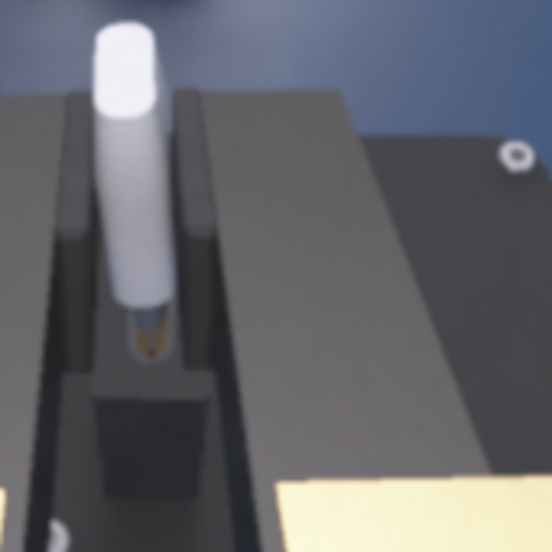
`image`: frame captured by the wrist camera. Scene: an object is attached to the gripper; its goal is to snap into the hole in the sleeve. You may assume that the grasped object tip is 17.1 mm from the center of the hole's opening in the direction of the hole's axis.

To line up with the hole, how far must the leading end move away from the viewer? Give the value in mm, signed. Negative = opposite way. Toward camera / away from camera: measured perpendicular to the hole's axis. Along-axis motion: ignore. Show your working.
Leading end at (148, 294), hole at (151, 318)
Gap along the axis ≈ 17.1 mm
Pushed straight in, it lands at (148, 368)
Its miss has a component of 50.4 px toward the viewer
Scale that way ≈ 8.72 px/mm
Offset = 50.4 / 8.72 = 5.8 mm
=> +5.8
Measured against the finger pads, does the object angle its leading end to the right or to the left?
Right
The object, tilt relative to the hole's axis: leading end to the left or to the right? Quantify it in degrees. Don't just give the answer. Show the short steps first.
Leading end at (148, 294)
20 mm back along its center line: (133, 149)
If it were straight, that would be at (146, 175)
The difference has a component of 13.7 px to the left
At about 12.99 px/mm, that's 13.7 / 12.99 = 1.1 mm
Its back end leans asin(1.1 / 20) = 3° that way, so its leading end points to the right
=> Right, 3°
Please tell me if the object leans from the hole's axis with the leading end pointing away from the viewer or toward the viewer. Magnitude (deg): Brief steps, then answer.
If it were straight, the object would be seen about 27° from end-on
It's seen about 34° from end-on
Its back end leans 34 - 27 = 7° away from the viewer, so its leading end points toward the viewer
=> Toward, 7°
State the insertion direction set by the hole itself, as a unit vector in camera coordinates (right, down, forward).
[0.00, 0.53, 0.85]
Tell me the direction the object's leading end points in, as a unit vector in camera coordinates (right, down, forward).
[0.06, 0.63, 0.77]
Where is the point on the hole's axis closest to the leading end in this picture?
(150, 239)
